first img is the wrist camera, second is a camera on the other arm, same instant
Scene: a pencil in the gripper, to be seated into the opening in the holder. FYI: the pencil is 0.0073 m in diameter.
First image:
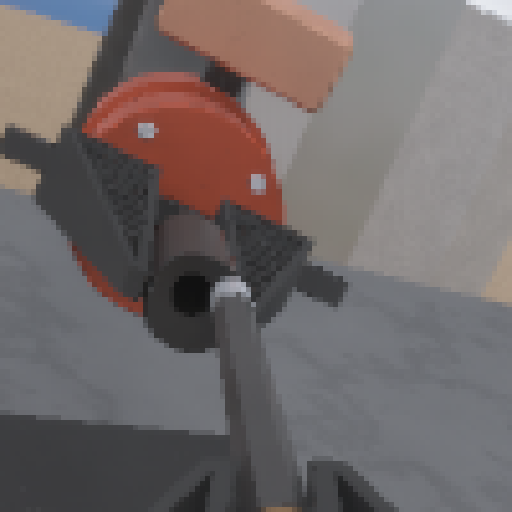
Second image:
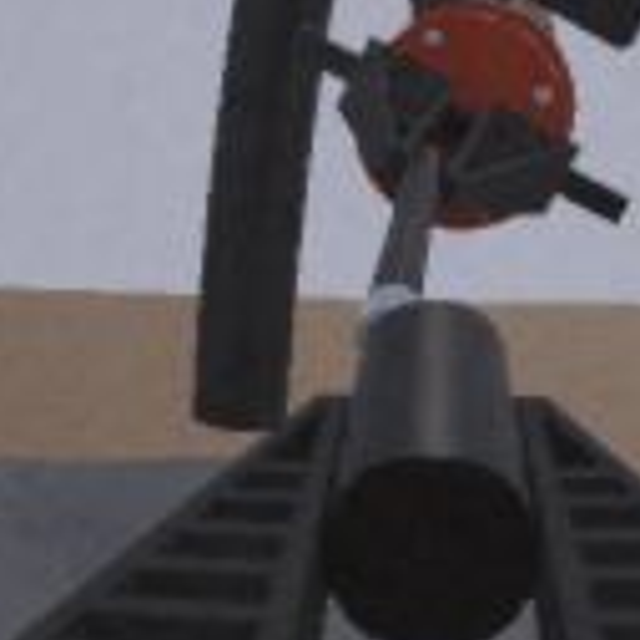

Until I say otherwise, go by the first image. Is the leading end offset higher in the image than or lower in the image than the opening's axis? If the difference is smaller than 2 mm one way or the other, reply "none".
none
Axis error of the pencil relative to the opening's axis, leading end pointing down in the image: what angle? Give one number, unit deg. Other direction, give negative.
+1
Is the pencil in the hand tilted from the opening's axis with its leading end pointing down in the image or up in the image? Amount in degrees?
down, 1°
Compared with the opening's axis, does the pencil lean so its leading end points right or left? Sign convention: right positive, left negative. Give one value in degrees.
+1
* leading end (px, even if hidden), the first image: (230, 296)
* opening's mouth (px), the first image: (192, 295)
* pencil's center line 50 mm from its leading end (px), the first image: (245, 369)
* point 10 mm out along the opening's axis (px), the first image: (194, 308)
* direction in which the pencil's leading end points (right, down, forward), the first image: [-0.14, -0.22, 0.96]
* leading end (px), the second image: (385, 340)
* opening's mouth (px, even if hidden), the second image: (441, 365)
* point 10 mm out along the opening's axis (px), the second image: (441, 338)
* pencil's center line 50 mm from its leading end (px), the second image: (409, 234)
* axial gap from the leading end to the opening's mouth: 0 mm
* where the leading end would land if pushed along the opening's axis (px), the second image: (385, 341)
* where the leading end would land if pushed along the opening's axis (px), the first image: (230, 296)
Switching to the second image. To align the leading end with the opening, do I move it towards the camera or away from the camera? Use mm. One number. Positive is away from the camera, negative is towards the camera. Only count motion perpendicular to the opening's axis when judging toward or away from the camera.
+3
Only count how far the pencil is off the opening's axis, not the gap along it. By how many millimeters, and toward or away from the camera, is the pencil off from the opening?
3 mm toward the camera.
